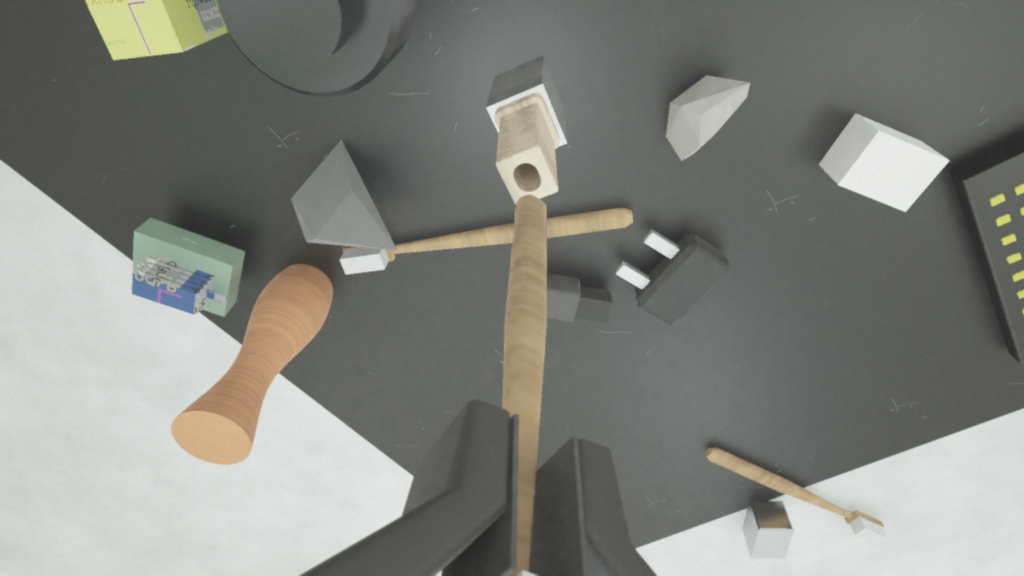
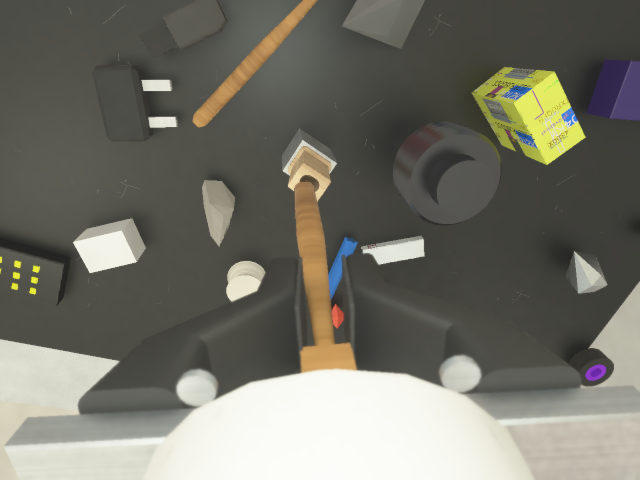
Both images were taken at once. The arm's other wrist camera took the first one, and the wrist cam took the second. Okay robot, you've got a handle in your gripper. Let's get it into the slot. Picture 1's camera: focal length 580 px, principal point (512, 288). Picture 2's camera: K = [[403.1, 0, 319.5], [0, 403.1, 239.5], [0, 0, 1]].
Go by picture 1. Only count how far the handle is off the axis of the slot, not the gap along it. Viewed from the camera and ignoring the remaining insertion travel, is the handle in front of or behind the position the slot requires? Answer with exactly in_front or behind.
behind
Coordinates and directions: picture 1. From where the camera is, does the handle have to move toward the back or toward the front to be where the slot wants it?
front
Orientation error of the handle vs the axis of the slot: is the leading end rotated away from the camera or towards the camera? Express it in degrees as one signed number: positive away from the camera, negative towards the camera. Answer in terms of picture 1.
3.5
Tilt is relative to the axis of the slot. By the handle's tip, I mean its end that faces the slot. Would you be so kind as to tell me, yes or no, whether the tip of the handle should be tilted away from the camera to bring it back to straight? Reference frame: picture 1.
No
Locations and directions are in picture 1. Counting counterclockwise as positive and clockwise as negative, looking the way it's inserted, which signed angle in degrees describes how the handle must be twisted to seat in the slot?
-36.9°
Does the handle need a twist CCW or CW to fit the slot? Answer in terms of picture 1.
It needs a 36.9° twist CW.
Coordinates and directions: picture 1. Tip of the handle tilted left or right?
Right
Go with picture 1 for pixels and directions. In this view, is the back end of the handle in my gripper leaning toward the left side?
Yes
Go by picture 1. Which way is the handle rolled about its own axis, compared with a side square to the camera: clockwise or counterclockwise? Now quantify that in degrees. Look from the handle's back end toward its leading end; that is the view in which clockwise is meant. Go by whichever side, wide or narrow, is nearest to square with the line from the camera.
clockwise, 28.1 degrees
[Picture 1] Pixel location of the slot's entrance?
(527, 177)
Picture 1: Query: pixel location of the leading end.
(531, 201)
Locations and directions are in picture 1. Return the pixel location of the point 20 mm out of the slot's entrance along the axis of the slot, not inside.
(527, 210)
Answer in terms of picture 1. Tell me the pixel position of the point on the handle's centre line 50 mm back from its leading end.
(527, 296)
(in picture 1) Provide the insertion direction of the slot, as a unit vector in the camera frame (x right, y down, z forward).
[0.02, -0.63, 0.77]
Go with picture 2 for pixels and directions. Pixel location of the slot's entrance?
(309, 184)
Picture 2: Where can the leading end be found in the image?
(303, 186)
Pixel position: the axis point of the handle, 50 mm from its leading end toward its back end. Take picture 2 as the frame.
(309, 225)
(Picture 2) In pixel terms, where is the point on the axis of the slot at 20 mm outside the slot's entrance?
(309, 194)
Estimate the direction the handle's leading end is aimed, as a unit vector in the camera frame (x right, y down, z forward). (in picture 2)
[-0.08, -0.42, 0.91]
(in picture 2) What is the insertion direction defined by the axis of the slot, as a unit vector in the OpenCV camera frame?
[-0.02, -0.38, 0.92]
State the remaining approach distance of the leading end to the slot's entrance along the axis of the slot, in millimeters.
10.7 mm
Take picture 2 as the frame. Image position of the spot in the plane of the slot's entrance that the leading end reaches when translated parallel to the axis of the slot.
(304, 181)
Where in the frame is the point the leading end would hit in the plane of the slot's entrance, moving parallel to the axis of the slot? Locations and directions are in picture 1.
(531, 184)
